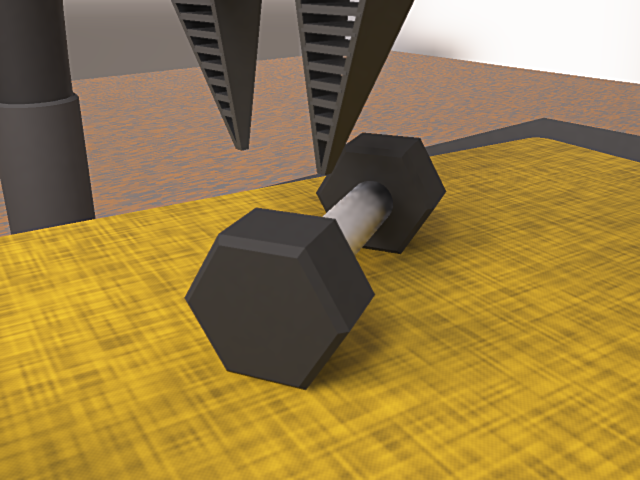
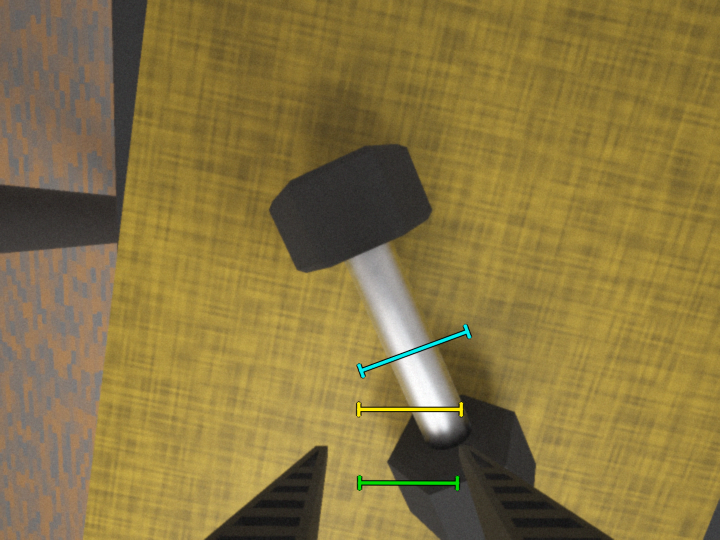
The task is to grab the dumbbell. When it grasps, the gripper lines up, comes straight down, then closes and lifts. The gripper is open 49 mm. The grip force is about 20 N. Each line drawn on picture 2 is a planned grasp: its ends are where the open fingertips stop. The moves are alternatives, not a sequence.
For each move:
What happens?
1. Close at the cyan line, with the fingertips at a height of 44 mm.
The fingers miss it, and close on air.
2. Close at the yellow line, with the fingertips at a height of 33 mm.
A finger hits the dumbbell on the way in.
